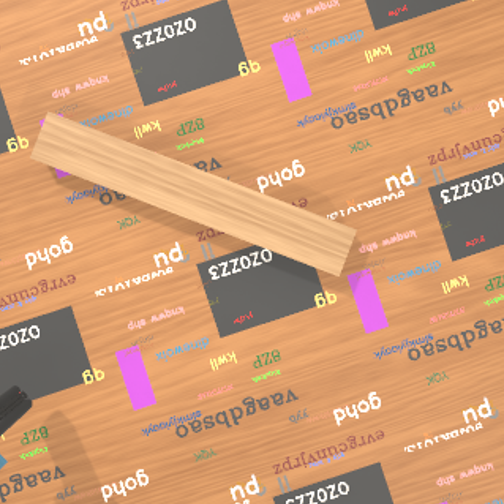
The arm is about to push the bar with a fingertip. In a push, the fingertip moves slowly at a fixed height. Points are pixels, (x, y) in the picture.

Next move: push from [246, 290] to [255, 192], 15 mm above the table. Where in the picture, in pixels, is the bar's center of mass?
[195, 194]

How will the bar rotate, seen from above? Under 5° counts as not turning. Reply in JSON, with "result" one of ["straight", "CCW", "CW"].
{"result": "CCW"}
